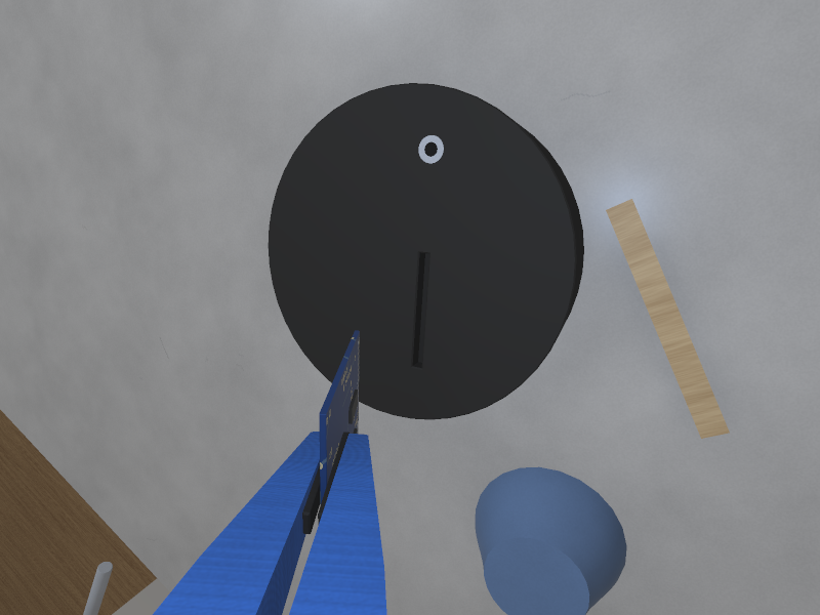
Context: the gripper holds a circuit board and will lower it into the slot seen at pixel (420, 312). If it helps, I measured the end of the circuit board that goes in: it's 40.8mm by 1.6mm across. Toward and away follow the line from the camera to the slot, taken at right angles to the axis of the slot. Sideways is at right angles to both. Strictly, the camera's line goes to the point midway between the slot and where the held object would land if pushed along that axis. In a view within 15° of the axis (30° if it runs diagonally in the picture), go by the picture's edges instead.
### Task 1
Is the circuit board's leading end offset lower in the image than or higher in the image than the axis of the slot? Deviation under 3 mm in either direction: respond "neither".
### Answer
Lower
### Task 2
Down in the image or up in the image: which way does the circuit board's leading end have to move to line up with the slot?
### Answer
Up
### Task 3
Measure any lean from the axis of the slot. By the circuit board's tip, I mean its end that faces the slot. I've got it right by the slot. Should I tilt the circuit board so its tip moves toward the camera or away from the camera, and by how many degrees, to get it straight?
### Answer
Tip toward the camera, 15°
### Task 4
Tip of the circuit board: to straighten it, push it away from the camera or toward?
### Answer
Toward
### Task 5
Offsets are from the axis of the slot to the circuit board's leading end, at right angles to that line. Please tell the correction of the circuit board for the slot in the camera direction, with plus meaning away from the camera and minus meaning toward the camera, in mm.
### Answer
-23 mm
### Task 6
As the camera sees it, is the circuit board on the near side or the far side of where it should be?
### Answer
the far side
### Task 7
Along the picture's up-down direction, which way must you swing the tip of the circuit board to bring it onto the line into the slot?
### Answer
Downward
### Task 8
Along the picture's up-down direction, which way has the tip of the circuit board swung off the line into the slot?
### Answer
Upward
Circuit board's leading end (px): x=356, y=386
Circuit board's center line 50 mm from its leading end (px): x=326, y=481
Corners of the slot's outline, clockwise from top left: x=419, y=252, x=429, y=254, x=421, y=368, x=412, y=366
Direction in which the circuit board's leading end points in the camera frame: [0.03, -0.30, 0.95]
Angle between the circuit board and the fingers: 0 degrees
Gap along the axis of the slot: 24 mm
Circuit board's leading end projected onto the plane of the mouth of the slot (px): x=388, y=365
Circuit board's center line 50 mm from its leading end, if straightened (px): x=254, y=456
